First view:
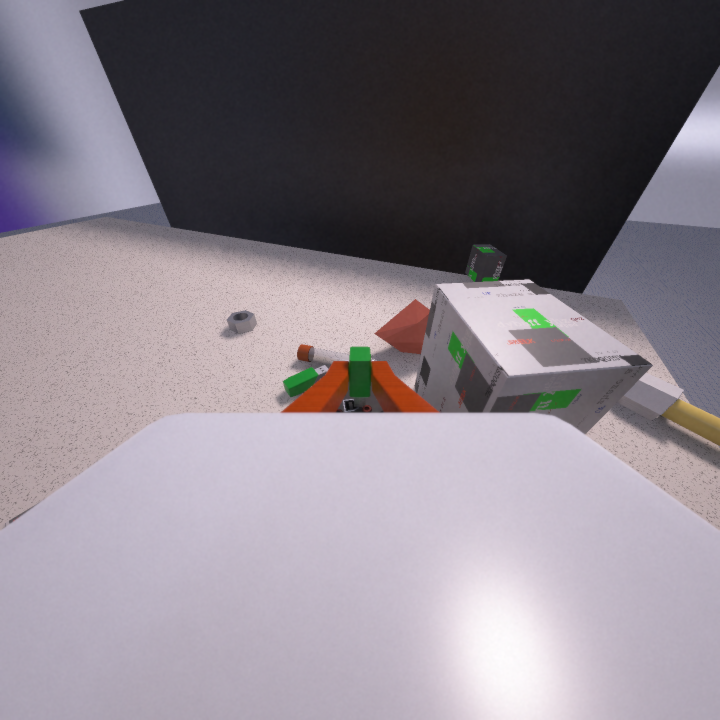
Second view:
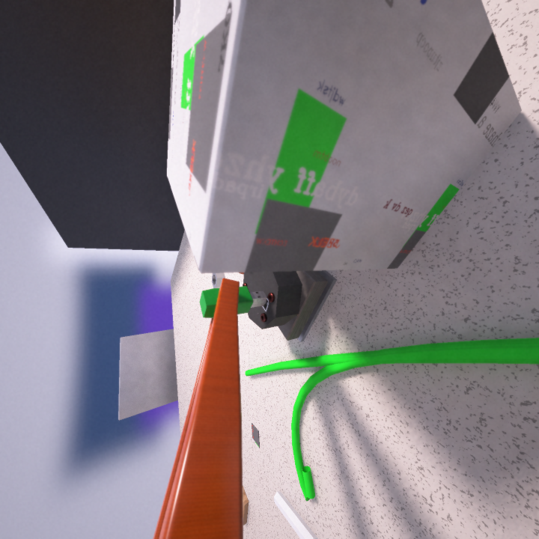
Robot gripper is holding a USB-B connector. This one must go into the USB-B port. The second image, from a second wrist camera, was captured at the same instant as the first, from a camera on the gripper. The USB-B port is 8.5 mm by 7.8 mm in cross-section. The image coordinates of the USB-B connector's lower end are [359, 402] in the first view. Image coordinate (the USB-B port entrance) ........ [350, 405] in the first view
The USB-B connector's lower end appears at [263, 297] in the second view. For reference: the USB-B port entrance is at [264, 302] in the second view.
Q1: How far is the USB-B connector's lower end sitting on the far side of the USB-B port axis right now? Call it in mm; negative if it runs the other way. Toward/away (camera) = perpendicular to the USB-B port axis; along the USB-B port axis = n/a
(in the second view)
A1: -5
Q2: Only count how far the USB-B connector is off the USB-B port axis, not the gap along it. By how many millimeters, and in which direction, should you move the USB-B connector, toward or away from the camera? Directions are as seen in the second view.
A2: 5 mm away from the camera
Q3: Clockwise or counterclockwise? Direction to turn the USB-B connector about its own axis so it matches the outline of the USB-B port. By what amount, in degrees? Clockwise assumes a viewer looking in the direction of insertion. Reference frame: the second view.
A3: 10 degrees counterclockwise
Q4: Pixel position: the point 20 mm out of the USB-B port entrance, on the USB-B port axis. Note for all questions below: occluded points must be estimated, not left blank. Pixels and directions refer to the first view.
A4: [350, 383]
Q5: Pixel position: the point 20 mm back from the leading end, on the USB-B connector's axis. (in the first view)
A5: [359, 380]
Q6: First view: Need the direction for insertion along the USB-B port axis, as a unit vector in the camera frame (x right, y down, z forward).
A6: [0.00, 0.76, 0.65]
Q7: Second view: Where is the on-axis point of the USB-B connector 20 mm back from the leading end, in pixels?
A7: [235, 300]
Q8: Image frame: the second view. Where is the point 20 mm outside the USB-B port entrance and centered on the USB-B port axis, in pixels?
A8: [238, 305]
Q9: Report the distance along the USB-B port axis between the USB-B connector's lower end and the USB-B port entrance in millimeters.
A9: 3 mm
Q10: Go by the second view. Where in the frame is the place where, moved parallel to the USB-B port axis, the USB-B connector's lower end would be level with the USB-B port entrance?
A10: [267, 297]
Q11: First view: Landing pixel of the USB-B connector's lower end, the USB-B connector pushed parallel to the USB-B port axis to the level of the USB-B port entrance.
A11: [359, 405]
